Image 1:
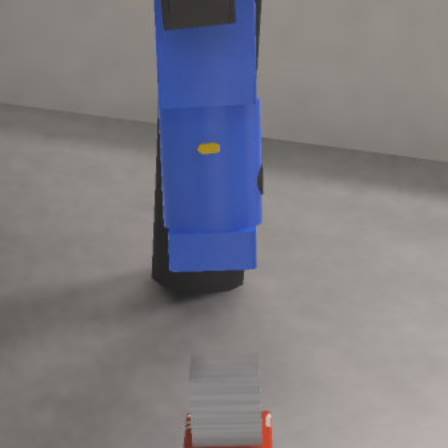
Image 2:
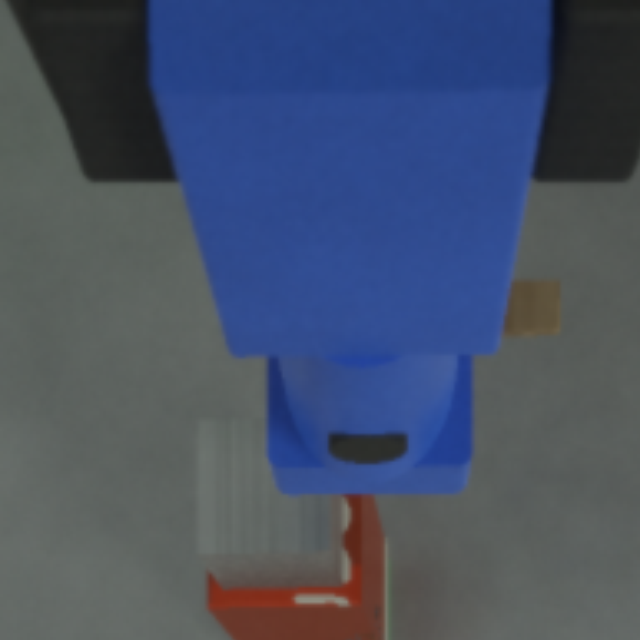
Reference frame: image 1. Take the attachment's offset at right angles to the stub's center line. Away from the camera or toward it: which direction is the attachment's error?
Away from the camera.
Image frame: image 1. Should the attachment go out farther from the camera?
No
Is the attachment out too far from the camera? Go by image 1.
Yes
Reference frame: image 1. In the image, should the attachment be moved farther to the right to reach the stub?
Yes
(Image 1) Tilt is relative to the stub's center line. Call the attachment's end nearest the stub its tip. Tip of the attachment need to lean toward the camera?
No
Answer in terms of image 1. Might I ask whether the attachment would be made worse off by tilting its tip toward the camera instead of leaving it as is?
Yes
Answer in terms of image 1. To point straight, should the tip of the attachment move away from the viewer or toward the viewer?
away
